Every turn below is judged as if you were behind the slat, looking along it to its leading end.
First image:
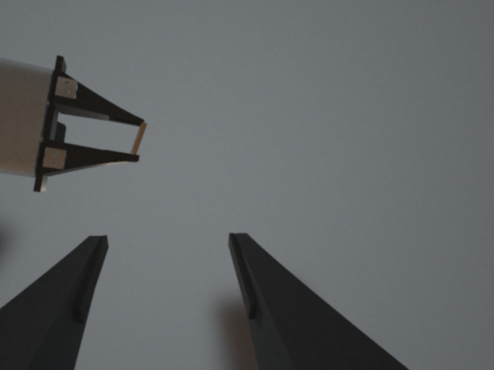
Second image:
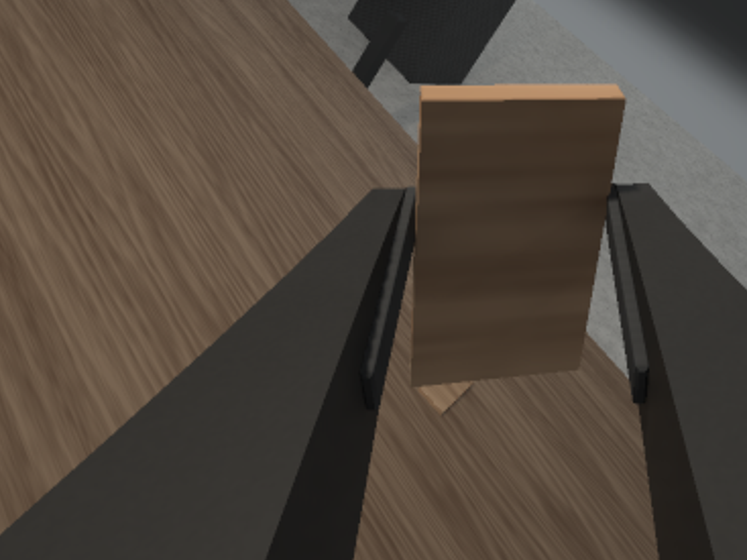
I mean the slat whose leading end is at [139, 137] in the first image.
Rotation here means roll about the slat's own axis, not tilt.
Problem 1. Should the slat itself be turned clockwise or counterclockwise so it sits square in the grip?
clockwise
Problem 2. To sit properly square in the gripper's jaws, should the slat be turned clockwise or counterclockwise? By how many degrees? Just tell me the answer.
clockwise, 11 deg
